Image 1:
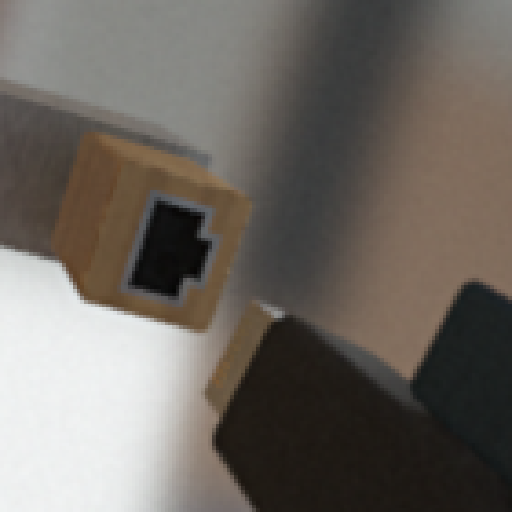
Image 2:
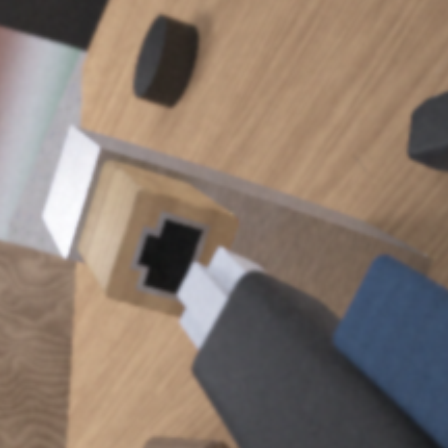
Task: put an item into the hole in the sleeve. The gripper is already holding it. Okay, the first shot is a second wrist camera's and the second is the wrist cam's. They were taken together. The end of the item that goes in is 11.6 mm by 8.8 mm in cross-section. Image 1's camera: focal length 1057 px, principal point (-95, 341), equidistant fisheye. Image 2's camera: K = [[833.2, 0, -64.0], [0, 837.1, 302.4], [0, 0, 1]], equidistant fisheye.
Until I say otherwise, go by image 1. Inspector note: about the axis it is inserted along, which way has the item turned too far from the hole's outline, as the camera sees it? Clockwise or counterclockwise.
clockwise

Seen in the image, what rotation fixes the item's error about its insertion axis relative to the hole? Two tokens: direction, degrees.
anticlockwise 8.0

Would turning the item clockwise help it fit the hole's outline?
No.

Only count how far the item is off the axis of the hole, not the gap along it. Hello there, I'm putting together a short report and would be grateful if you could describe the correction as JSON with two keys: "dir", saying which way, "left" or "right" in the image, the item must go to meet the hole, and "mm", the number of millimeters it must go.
{"dir": "left", "mm": 2.4}

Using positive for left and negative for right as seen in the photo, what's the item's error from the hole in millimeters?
-2.4 mm

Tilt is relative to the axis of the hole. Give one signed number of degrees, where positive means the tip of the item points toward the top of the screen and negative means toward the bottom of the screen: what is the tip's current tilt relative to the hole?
-2.7

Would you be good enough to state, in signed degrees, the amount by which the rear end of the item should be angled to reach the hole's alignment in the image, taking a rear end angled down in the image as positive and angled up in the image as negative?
+2.7°

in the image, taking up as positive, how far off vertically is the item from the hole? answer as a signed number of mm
-4.0 mm

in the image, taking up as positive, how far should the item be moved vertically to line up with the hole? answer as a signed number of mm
+4.0 mm

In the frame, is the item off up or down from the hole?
down
